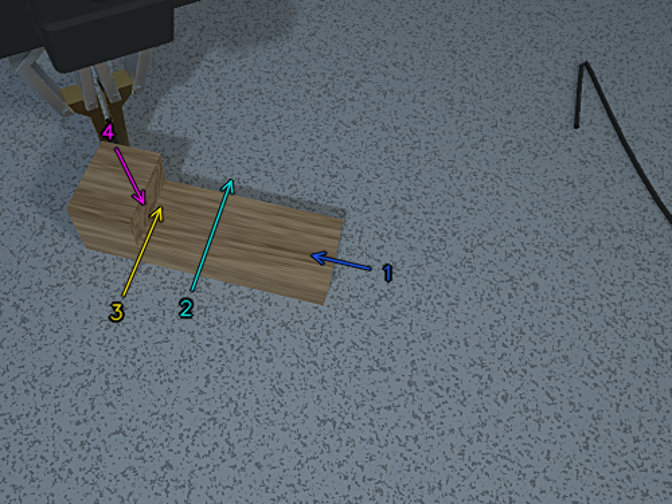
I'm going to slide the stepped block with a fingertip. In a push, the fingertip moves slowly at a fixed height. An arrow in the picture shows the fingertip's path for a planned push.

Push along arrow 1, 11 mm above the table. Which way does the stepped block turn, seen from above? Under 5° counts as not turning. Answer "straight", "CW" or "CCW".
straight
